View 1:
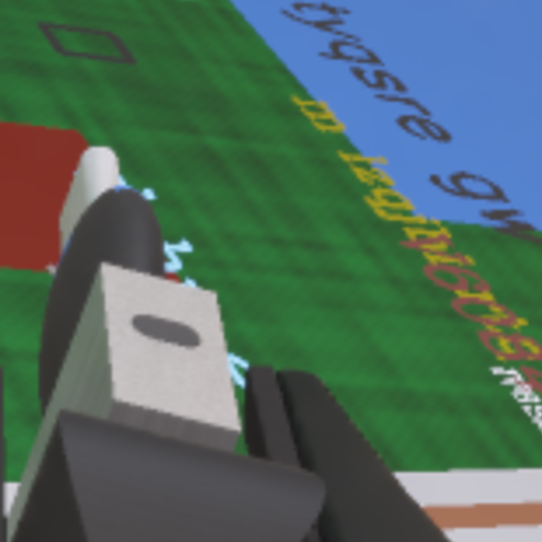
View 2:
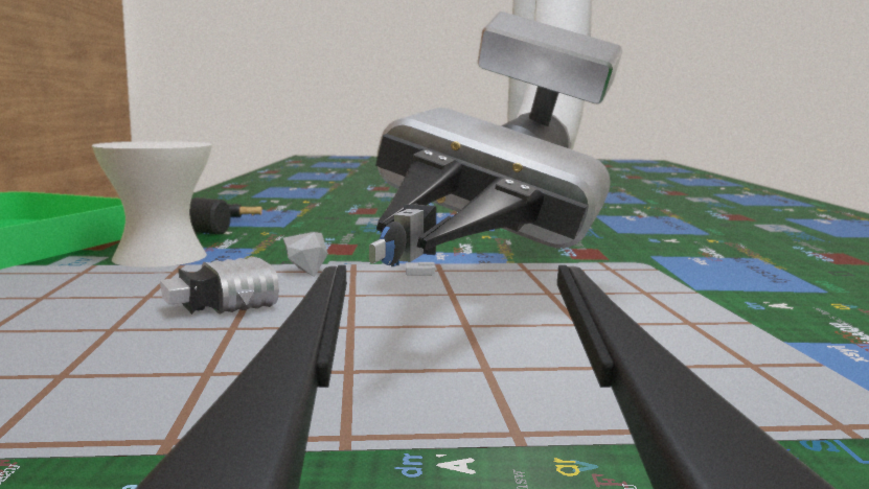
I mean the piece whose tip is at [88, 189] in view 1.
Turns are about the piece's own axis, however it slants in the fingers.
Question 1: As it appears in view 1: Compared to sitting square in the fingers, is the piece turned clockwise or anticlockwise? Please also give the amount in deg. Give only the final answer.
Clockwise, 17°
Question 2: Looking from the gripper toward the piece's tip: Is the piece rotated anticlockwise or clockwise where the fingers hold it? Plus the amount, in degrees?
Clockwise, 17°
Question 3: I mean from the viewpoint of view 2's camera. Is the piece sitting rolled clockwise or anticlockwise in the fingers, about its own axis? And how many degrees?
Anticlockwise, 17°
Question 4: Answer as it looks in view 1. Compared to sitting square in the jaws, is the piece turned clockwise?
Yes
